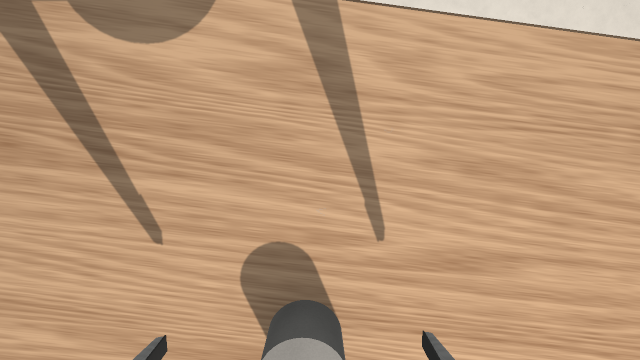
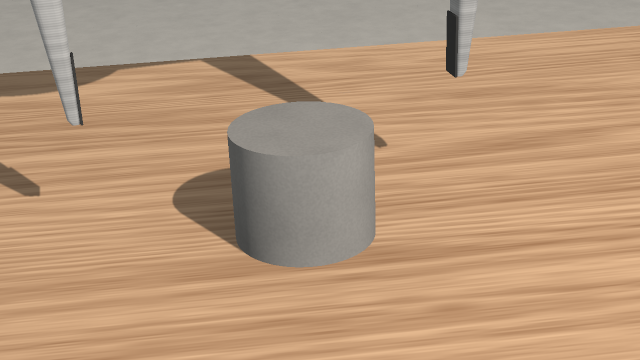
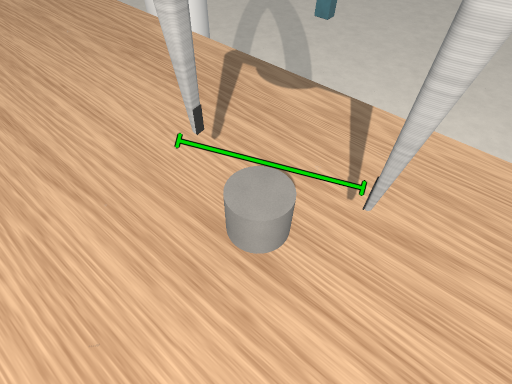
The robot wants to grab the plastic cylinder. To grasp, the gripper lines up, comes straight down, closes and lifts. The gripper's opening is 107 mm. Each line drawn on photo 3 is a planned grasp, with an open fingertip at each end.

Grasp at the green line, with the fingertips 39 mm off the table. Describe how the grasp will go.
The fingers miss it, and close on air.
